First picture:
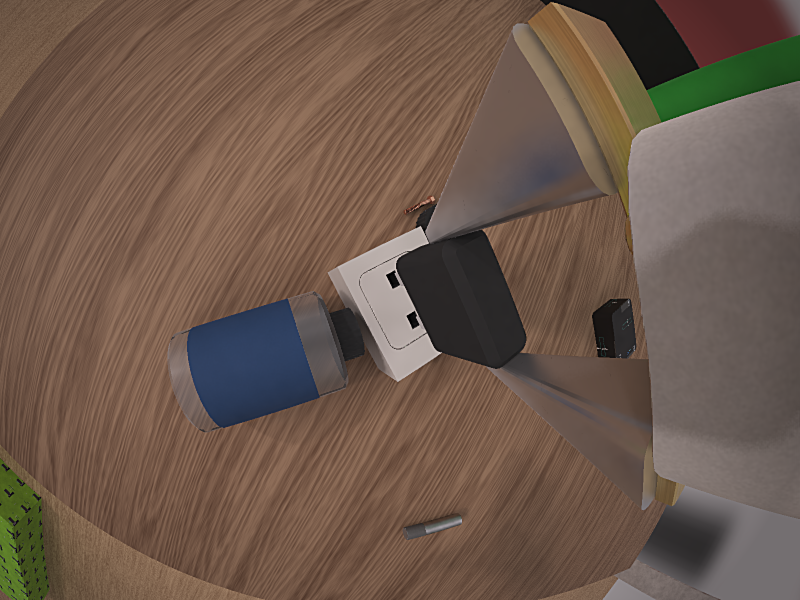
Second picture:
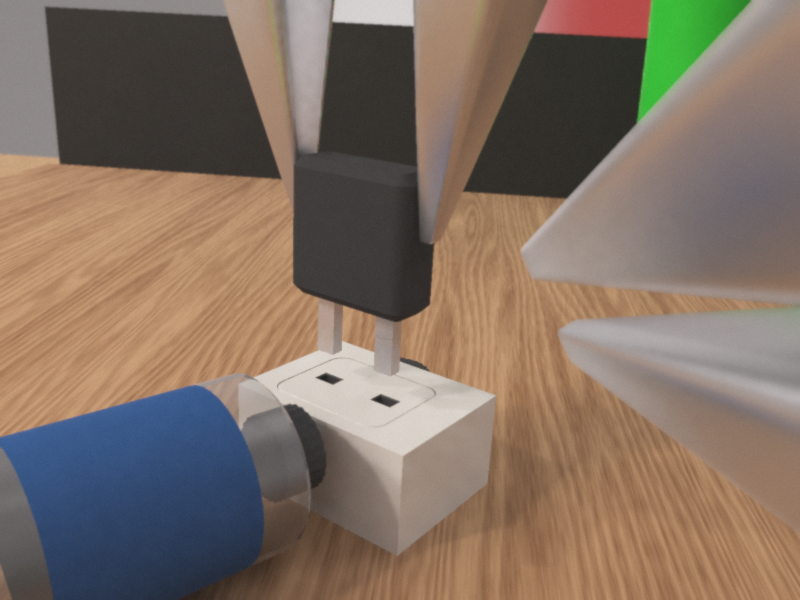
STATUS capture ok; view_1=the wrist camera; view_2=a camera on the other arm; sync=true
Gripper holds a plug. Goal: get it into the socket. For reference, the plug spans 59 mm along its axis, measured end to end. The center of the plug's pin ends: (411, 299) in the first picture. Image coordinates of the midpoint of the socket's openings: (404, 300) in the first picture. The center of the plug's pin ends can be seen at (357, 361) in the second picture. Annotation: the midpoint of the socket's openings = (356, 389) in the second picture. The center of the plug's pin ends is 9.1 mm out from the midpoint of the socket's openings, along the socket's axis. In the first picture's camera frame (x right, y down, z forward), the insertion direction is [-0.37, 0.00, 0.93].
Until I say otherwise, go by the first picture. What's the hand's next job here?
It's lined up and straight, so guide it straight in.
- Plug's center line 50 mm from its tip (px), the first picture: (476, 299)
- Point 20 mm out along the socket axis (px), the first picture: (422, 300)
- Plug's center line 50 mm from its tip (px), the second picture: (363, 196)
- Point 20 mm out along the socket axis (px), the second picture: (358, 327)
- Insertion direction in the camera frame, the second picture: [-0.05, 0.94, 0.33]
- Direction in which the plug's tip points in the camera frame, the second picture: [-0.05, 0.94, 0.33]
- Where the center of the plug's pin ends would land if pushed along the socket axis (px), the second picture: (356, 389)
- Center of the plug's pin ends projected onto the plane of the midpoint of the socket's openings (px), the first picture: (403, 299)
